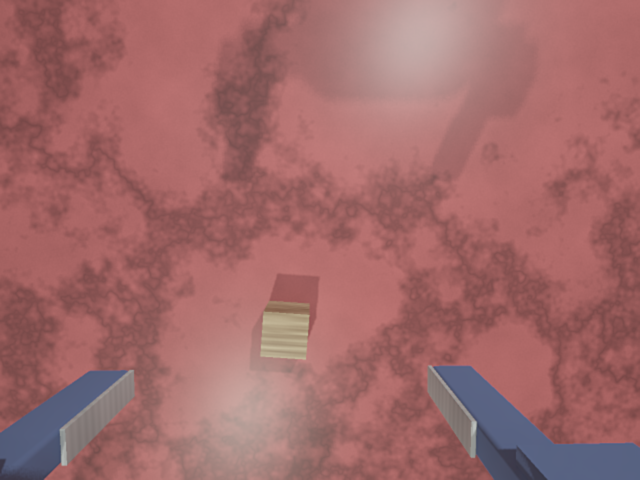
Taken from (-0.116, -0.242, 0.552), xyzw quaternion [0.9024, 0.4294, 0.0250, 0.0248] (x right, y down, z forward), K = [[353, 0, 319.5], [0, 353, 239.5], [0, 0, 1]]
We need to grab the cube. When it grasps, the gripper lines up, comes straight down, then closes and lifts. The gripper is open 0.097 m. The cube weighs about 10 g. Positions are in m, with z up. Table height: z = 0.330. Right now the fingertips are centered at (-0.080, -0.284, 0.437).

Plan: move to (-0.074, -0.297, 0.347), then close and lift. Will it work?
Yes

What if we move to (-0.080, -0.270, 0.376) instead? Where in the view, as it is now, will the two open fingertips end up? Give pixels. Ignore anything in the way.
(216, 308) and (408, 306)

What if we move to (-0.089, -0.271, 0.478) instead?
(59, 400) and (509, 393)

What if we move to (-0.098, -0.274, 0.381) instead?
(183, 288) and (383, 287)

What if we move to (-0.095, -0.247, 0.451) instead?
(176, 286) and (512, 283)
